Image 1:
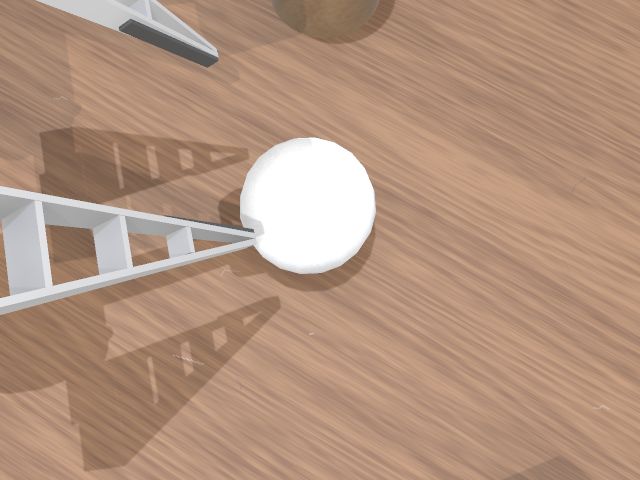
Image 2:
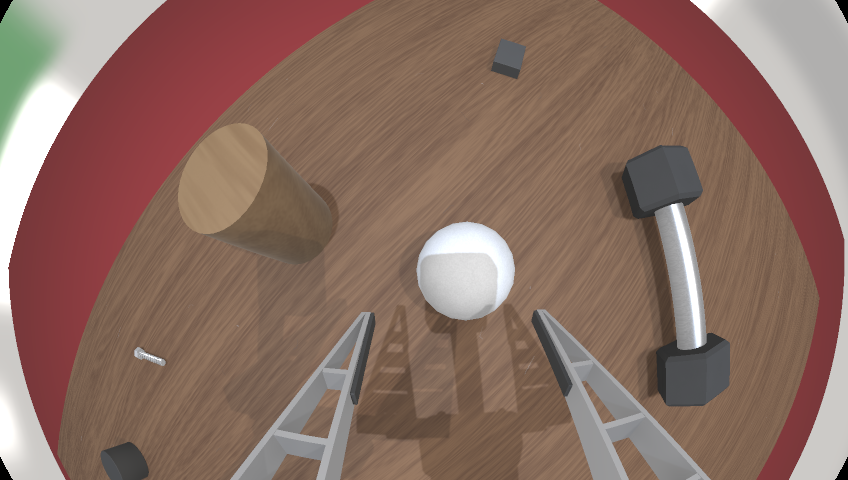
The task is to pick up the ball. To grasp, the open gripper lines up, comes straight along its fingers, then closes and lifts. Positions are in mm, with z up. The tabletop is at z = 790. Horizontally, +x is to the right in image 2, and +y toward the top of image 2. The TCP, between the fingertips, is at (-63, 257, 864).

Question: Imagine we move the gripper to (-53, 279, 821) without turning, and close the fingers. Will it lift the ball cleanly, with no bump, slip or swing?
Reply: Yes

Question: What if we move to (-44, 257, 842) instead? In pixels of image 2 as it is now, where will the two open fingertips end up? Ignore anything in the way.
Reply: (429, 316) and (555, 311)
